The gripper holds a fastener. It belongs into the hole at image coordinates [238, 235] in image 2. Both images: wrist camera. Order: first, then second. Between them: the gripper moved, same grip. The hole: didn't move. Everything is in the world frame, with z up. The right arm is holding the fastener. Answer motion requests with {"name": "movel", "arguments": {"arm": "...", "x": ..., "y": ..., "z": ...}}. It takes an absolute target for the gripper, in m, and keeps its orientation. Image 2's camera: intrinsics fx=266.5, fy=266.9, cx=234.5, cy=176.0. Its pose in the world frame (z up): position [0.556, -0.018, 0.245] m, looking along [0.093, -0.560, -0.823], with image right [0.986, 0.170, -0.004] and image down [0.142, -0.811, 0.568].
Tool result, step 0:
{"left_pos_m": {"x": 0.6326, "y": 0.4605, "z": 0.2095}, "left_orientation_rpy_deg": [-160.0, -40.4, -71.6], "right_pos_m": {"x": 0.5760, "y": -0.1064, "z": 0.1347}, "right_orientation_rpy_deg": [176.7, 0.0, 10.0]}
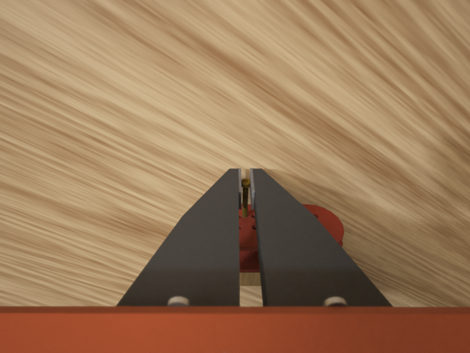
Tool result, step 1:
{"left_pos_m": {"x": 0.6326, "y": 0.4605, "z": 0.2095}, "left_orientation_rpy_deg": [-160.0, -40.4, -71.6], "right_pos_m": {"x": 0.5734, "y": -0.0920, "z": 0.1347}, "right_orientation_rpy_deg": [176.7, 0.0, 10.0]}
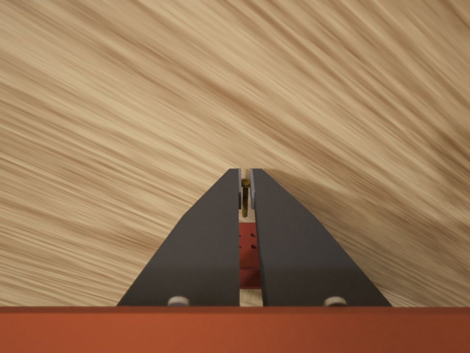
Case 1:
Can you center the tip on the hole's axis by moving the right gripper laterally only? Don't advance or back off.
{"name": "movel", "arguments": {"arm": "right", "x": 0.5703, "y": -0.0925, "z": 0.1347}}

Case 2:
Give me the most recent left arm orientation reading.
[-160.0, -40.4, -71.6]
